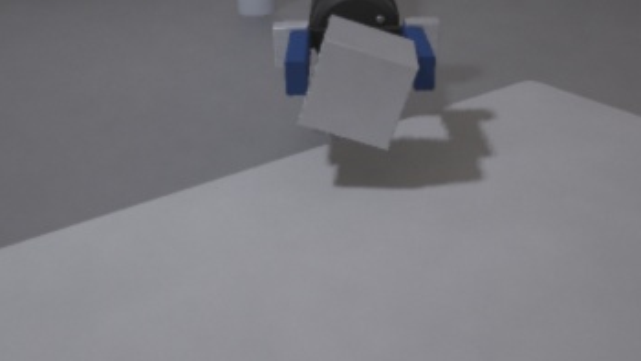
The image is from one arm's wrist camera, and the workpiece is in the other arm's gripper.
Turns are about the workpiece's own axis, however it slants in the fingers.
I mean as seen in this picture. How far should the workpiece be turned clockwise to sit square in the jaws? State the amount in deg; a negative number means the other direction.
-19

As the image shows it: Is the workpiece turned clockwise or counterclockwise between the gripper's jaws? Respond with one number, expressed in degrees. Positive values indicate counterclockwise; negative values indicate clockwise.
-19
